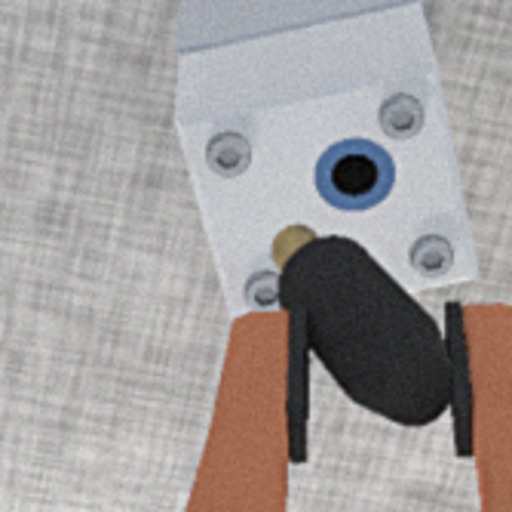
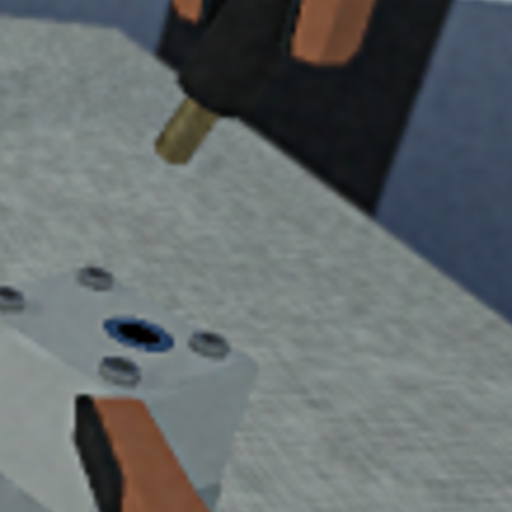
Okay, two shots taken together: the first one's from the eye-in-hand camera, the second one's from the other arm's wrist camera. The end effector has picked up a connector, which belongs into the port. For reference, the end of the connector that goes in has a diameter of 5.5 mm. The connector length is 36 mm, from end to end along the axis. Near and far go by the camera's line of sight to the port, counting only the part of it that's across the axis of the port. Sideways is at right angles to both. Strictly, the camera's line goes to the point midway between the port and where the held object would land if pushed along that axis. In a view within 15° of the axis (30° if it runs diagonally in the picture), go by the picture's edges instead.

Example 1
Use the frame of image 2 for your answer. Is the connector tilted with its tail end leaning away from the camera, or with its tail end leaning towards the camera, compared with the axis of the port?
Towards
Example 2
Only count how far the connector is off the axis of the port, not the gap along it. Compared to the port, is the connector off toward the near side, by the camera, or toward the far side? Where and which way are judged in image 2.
Toward the far side, 9 mm.
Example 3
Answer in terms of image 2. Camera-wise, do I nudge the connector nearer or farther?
nearer
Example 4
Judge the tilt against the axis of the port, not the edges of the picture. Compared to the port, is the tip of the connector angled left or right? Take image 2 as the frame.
Left.
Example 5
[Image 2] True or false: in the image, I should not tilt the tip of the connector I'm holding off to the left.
True
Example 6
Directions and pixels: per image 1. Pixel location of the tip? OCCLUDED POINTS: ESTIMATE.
[292, 245]
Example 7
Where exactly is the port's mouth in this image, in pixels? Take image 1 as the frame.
[354, 175]
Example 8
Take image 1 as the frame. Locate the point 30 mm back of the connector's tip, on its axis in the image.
[396, 364]
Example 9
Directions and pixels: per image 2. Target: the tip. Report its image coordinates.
[168, 156]
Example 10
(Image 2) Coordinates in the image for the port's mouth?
[138, 334]
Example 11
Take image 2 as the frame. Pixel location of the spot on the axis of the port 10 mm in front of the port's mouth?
[157, 272]
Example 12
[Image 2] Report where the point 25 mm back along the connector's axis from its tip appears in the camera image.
[269, 11]
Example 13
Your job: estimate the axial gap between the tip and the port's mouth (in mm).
24 mm
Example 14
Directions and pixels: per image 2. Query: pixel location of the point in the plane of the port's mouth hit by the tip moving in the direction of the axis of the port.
[124, 304]
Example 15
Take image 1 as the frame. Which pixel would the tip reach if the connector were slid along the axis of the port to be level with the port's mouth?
[287, 148]
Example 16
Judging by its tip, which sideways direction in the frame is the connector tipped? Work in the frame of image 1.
Left
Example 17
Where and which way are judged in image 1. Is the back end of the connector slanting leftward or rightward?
It slants rightward.
